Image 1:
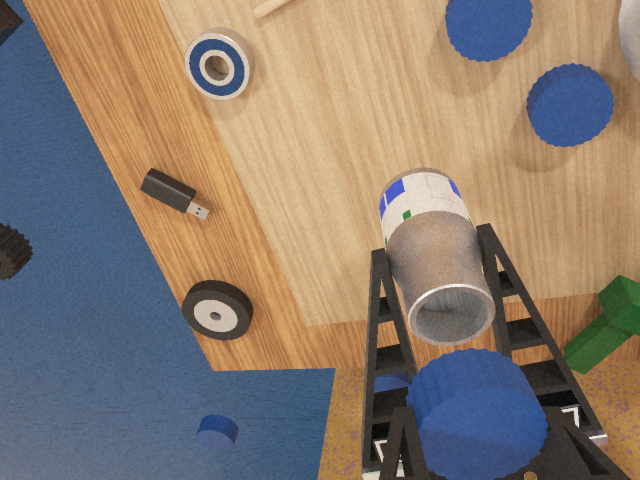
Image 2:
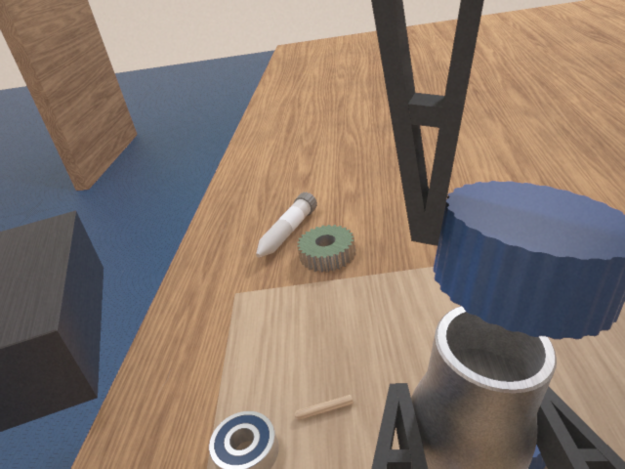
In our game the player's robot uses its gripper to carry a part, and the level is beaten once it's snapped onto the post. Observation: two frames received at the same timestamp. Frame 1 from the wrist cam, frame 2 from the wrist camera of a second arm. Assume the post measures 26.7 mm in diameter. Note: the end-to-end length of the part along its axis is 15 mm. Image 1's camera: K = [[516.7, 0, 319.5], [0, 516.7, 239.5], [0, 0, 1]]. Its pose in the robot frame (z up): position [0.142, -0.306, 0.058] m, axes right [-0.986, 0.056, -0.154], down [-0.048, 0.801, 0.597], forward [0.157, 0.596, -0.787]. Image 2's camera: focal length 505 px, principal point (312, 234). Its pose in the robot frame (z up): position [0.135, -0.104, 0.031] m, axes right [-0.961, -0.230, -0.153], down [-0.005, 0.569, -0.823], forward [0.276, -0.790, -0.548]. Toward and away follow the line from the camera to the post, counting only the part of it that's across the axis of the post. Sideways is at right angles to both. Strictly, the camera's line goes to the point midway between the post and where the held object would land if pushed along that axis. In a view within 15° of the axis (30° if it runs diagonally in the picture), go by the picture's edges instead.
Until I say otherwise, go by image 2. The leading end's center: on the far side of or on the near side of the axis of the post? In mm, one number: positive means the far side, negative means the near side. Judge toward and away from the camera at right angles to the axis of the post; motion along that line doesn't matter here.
-6.6
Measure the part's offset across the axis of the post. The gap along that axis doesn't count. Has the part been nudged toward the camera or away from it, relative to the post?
Toward it
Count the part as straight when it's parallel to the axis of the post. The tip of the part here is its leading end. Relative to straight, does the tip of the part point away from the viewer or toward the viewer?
toward
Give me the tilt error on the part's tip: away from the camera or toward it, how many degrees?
Toward the camera, 10°
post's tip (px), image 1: (451, 317)
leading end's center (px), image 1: (465, 395)
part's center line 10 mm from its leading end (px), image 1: (476, 423)
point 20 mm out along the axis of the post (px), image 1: (466, 370)
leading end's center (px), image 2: (521, 284)
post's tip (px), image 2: (494, 342)
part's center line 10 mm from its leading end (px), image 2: (534, 238)
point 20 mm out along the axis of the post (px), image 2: (515, 275)
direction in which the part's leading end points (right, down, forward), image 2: [-0.06, 0.89, 0.44]
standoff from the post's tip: 23.3 mm
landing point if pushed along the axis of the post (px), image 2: (495, 365)
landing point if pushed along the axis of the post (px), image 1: (448, 333)
